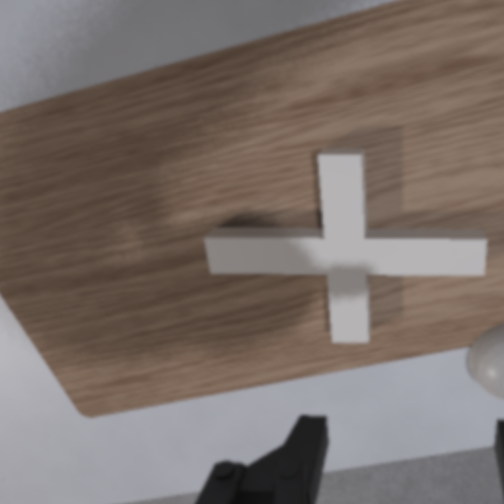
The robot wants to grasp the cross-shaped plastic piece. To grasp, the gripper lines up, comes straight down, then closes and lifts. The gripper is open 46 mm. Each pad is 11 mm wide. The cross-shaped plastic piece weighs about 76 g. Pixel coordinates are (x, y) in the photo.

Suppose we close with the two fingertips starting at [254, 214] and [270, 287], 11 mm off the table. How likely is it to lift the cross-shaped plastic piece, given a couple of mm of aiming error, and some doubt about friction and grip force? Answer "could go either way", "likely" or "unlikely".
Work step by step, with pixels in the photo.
Way in: clear.
The fingers overlap it by 5 mm from their tips.
Width at the pads: 22 mm
Once gripped, the pads press on it head-on.
Weight: about 76 g
Center of mass: [347, 251], 48 mm horizontally from the middle of where it's gripped
The pads can hold that.
Answer: likely
